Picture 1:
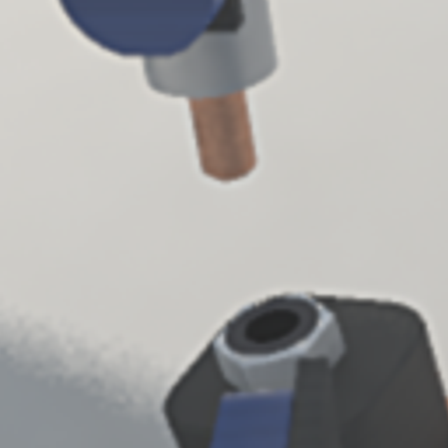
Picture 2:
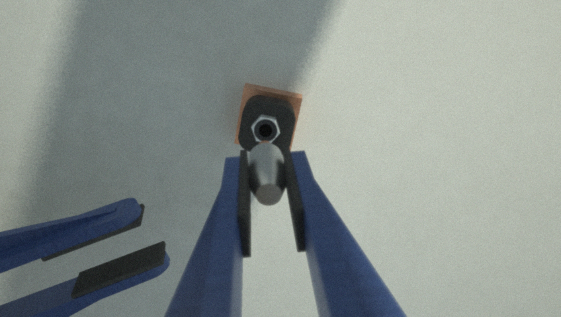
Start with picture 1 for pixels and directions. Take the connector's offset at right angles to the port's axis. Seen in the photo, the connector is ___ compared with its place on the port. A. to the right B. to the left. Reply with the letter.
A
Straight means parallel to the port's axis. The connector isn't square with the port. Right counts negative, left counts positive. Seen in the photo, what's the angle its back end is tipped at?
-8.1°
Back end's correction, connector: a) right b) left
b
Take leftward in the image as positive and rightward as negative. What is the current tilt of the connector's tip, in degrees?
8.1°
